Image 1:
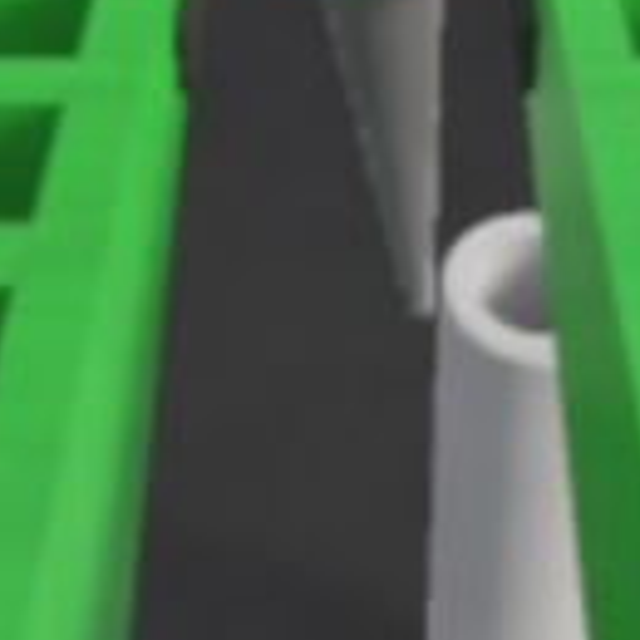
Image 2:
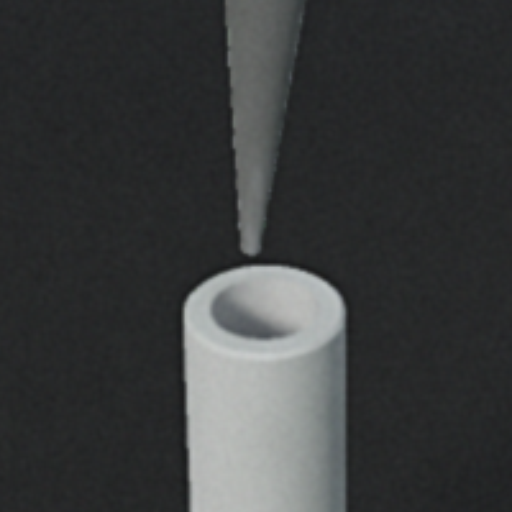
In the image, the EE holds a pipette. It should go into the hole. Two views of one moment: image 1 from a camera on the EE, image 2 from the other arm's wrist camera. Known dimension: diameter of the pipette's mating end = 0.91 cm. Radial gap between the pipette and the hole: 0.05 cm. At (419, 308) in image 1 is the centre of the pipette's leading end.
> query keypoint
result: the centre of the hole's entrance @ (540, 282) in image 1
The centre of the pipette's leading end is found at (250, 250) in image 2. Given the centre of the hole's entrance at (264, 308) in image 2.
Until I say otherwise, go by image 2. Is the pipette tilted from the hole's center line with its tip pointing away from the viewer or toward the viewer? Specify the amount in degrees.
Toward, 5.6°

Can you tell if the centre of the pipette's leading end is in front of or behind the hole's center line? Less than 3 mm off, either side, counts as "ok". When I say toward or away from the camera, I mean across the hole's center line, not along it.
Behind

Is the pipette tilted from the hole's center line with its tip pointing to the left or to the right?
Left

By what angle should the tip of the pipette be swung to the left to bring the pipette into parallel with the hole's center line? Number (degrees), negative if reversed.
-4.1
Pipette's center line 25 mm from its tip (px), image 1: (385, 29)
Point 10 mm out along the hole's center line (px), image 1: (547, 183)
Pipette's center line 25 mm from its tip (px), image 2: (264, 8)
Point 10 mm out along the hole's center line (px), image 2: (262, 215)
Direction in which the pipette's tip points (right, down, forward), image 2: [-0.05, 0.94, 0.33]
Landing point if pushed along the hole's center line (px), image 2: (250, 252)
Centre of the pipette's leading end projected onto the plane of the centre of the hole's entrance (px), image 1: (419, 310)

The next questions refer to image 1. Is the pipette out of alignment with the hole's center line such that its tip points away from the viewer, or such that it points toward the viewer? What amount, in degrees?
Toward, 2.5°

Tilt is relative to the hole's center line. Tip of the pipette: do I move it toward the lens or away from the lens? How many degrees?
Away from the lens, 2.5°

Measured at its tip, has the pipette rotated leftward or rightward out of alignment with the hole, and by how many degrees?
Rightward, 6.4°

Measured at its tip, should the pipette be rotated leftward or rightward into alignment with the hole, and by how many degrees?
Leftward, 6.4°
